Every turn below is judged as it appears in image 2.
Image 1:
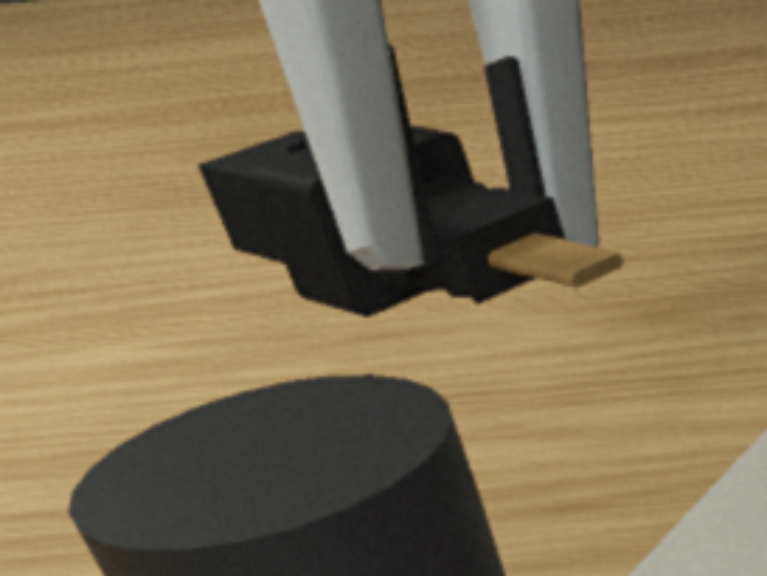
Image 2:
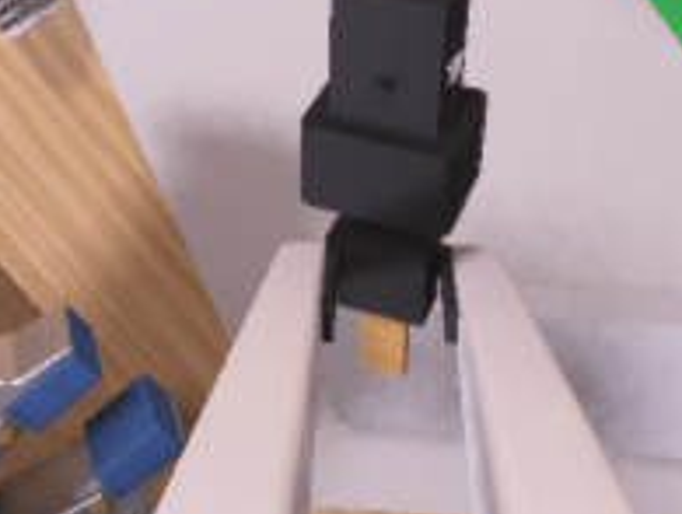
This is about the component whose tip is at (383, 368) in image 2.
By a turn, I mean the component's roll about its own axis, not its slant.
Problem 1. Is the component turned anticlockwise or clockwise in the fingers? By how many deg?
19 degrees clockwise
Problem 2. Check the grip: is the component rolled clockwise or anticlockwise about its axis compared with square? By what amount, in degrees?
19 degrees clockwise
